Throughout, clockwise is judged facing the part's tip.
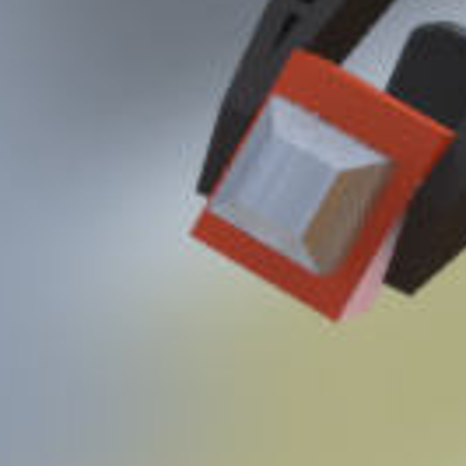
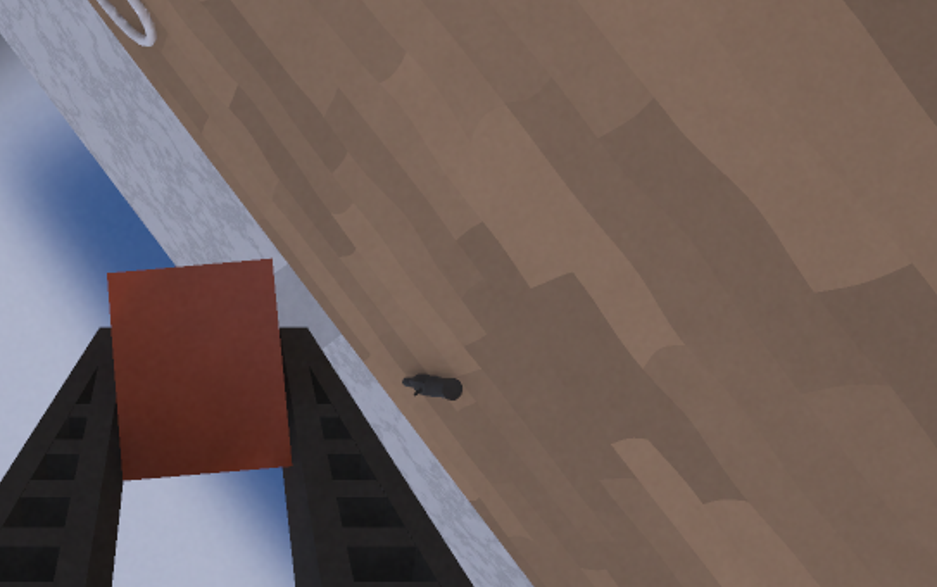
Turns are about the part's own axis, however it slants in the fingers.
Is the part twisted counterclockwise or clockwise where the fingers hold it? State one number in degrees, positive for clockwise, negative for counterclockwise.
5

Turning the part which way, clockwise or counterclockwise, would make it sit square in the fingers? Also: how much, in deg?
counterclockwise, 5°
